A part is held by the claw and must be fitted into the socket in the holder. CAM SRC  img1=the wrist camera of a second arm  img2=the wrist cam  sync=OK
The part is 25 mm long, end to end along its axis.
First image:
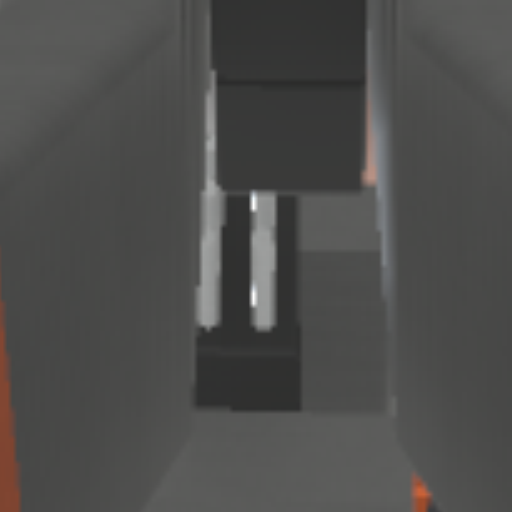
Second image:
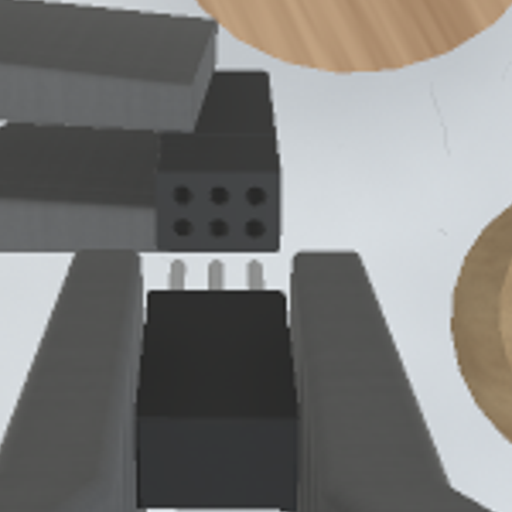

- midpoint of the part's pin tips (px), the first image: [235, 188]
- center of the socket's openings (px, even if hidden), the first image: [289, 106]
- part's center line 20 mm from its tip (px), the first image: [241, 387]
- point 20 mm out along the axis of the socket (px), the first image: [292, 318]
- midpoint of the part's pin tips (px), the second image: [216, 283]
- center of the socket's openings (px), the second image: [218, 212]
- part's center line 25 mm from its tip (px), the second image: [216, 465]
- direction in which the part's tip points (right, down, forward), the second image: [0.05, -0.35, 0.93]
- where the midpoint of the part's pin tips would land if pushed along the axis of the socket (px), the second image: [216, 245]
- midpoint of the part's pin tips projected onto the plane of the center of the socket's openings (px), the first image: [232, 108]

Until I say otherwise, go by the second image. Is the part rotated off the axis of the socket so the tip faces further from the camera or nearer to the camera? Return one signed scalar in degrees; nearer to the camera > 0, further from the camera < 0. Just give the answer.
0

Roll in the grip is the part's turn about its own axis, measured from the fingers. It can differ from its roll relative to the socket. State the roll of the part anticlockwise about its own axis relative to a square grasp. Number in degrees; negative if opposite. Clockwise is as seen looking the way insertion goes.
0

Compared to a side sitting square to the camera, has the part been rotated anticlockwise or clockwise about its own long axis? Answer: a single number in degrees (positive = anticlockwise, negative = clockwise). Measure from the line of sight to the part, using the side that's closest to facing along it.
0

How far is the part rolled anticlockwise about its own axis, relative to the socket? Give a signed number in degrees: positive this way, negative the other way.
1

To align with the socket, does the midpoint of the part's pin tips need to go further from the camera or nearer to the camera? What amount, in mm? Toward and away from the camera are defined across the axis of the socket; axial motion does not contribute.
nearer, 3.5 mm

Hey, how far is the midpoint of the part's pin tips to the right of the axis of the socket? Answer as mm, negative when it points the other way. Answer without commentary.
-0.2
